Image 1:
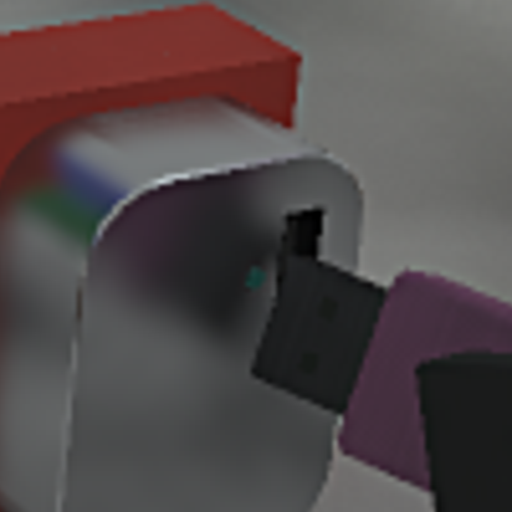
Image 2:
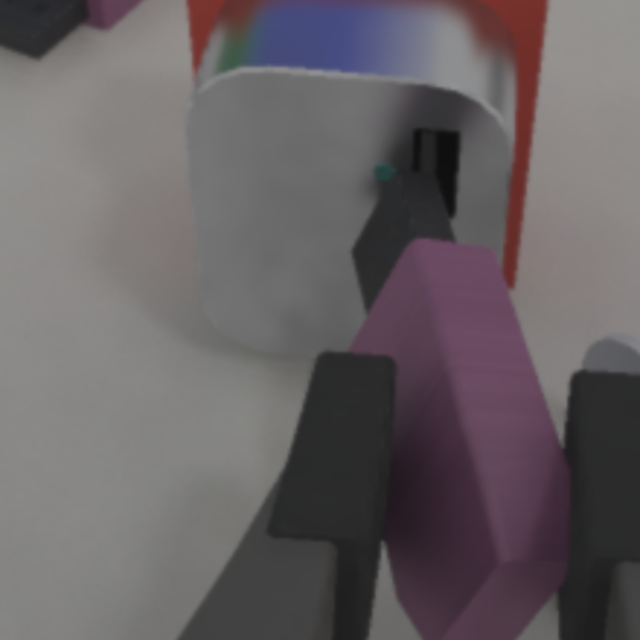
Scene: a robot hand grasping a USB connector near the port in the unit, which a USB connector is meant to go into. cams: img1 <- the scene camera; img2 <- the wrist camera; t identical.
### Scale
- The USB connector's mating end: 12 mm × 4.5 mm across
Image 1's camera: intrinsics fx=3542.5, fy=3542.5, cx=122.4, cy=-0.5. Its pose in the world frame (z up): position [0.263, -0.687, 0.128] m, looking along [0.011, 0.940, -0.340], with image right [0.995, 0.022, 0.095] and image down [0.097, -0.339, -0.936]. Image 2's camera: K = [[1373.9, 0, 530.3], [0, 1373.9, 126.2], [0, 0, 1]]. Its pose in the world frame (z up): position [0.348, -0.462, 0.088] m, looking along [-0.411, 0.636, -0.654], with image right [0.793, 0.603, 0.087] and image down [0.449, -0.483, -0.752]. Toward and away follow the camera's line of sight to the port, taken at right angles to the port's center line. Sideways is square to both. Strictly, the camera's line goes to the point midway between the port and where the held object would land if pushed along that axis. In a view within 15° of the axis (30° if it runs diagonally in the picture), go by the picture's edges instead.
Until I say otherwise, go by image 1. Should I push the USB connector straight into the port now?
No. Swing the USB connector's back end 9° down in the image and 15° toward the camera, pivoting on its leading end. Turn it 22° counterclockwise, as seen from its back end. Shift the USB connector 0.004 m up in the image and 0.002 m away from the camera. Then guide it straight in.

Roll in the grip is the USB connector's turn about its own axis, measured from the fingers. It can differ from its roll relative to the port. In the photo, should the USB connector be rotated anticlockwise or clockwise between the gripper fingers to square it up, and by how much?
It should be rotated 22° anticlockwise between the fingers.
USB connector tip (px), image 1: [280, 315]
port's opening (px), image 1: [297, 269]
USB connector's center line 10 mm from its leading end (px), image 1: [368, 353]
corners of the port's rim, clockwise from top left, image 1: [285, 213], [324, 206], [310, 323], [270, 332]
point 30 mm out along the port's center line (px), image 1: [504, 402]
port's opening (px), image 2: [435, 174]
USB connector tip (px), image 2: [392, 212]
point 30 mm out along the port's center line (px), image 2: [408, 417]
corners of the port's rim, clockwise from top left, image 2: [413, 127], [461, 131], [455, 219], [410, 216]
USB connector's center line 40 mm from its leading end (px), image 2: [490, 567]
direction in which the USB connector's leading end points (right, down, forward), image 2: [-0.27, -0.66, 0.70]
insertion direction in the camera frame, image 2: [0.02, -0.65, 0.76]
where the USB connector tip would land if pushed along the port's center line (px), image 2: [395, 191]
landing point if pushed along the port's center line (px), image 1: [261, 302]

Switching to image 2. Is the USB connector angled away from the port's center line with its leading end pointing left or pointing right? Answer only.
left

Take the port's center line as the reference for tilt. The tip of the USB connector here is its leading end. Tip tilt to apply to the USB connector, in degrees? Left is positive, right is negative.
-17°
